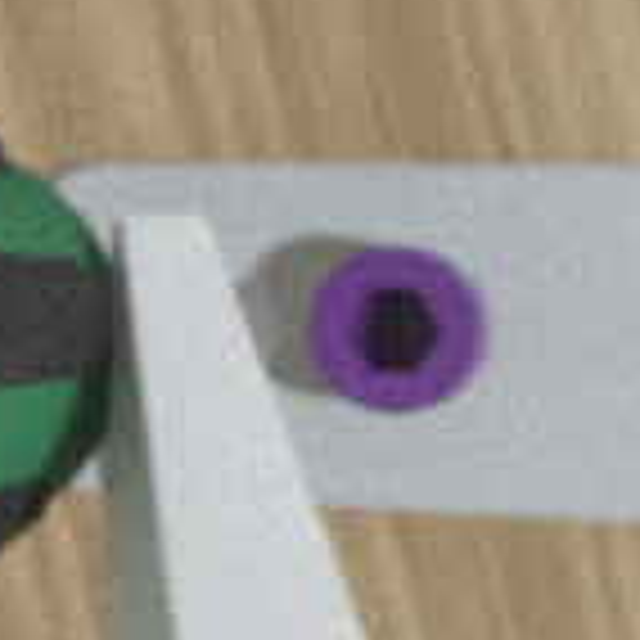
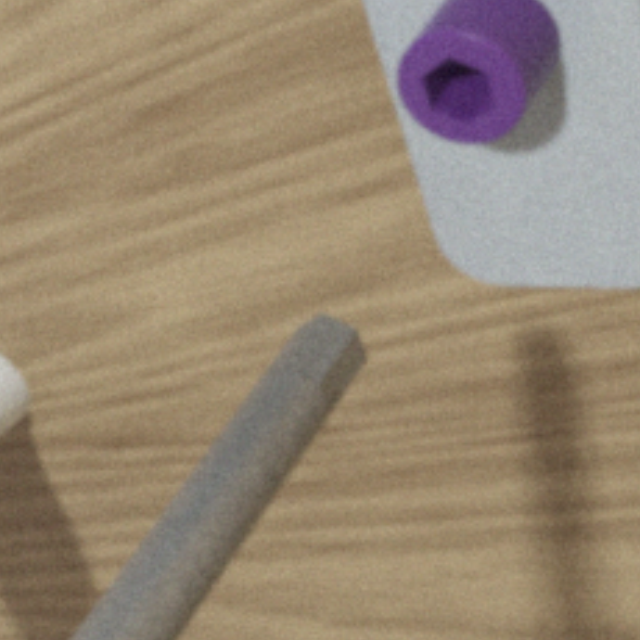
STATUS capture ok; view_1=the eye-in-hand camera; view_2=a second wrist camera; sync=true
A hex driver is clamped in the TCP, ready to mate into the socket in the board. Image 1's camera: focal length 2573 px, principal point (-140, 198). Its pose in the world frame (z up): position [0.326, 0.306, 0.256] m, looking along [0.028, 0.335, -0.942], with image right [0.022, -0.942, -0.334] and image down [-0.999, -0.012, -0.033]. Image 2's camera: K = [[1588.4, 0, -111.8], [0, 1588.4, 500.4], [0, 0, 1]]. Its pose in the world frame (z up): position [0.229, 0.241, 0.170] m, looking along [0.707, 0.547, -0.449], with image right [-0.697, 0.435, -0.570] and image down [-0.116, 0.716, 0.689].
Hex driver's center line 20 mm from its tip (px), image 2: (249, 461)

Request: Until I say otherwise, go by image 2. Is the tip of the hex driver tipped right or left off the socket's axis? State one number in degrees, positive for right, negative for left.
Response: 0
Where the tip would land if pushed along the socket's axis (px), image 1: (312, 324)
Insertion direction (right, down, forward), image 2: [0.57, -0.69, 0.45]
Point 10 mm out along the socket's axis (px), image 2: (422, 140)
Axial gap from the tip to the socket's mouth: 37 mm

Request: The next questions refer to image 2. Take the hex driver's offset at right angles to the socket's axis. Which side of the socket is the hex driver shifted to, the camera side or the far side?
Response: The far side, 6 mm.

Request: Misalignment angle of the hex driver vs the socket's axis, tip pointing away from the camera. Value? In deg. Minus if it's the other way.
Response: 0
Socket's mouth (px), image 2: (458, 91)
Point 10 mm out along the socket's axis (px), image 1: (376, 331)
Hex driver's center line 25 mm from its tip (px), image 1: (166, 333)
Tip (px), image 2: (335, 339)
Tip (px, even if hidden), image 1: (235, 330)
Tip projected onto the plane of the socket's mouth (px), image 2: (470, 143)
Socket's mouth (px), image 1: (392, 330)

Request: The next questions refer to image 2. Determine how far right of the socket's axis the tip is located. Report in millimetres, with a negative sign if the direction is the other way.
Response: 5

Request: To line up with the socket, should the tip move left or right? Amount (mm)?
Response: 5 mm left

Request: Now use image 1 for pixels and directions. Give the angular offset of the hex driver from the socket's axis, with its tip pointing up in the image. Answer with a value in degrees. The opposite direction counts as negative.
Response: 0

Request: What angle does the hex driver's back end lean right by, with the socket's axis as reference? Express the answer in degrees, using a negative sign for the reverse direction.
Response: 0
